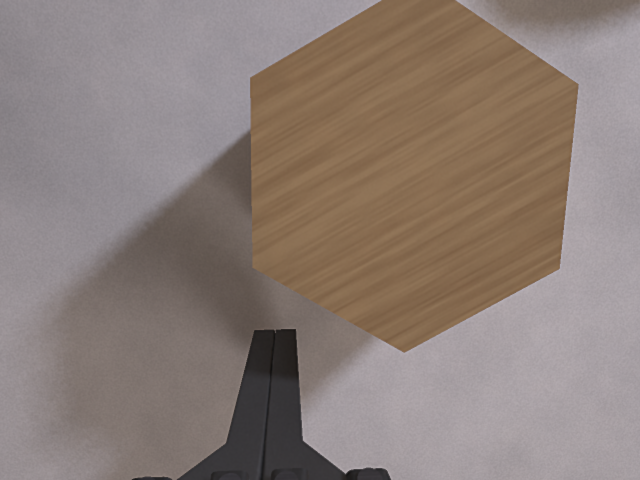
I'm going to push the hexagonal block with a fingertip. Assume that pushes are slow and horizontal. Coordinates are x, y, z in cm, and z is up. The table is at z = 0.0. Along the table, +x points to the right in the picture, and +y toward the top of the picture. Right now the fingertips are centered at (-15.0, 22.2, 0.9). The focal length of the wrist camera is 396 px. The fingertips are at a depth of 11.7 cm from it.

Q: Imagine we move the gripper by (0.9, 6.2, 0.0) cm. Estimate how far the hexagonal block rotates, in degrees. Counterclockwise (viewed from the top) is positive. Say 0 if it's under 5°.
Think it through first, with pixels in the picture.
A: The push goes from (277, 355) to (305, 139).
In the picture, it goes mostly up.
The center of mass is at (391, 178). Projected to the push's height, it's at (383, 178).
The push's line passes left of the center of mass.
Pushing up, left of the center of mass, turns it clockwise.
Answer: -38

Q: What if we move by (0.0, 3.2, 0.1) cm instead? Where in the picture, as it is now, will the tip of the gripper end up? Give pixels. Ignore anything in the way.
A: (274, 247)
